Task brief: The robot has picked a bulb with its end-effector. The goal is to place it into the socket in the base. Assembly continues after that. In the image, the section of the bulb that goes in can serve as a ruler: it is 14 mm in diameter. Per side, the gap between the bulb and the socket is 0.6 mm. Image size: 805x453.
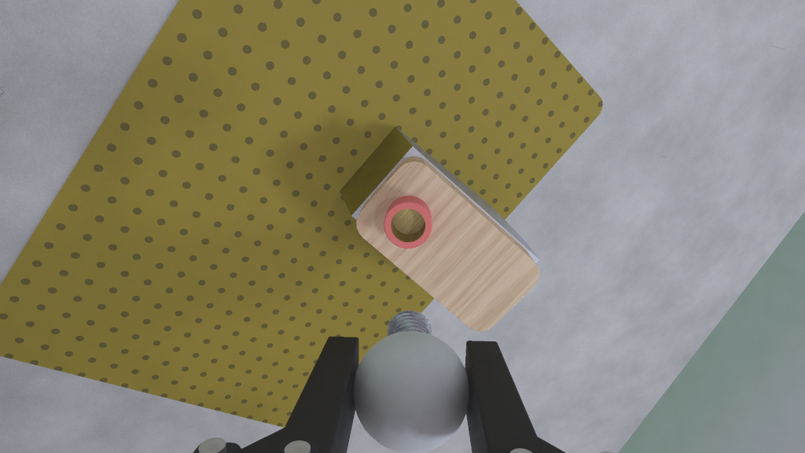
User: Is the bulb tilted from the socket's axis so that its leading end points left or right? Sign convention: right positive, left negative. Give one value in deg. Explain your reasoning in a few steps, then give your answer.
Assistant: Leading end at (409, 328)
30 mm back along its center line: (411, 386)
If it were straight, that would be at (407, 378)
The difference has a component of 4.1 px right
At about 3.83 px/mm, that's 4.1 / 3.83 = 1.1 mm
Its back end leans asin(1.1 / 30) = 2° that way, so its leading end points left
=> -2

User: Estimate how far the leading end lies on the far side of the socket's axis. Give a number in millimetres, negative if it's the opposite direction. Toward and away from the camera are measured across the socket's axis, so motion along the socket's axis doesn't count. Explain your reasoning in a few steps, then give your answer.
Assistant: Leading end at (409, 328), socket at (408, 225)
Gap along the axis ≈ 69.6 mm
Pushed straight in, it lands at (412, 261)
Its miss has a component of 35.4 px away from the camera
Scale that way ≈ 2.17 px/mm
Offset = 35.4 / 2.17 = 16.3 mm
=> 16.3

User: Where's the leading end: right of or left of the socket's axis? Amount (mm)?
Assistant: right, 2.7 mm

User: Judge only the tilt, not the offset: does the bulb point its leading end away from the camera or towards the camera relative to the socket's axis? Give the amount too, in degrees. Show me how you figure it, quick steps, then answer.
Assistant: If it were straight, the bulb would be seen about 25° from end-on
It's seen about 30° from end-on
Its back end leans 30 - 25 = 5° away from the camera, so its leading end points towards the camera
=> towards, 5 deg

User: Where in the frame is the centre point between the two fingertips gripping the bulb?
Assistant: (411, 368)

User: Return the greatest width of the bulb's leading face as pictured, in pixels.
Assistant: 42 px

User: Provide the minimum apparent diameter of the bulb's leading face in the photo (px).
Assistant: 37 px

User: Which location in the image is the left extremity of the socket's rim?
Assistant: (390, 224)
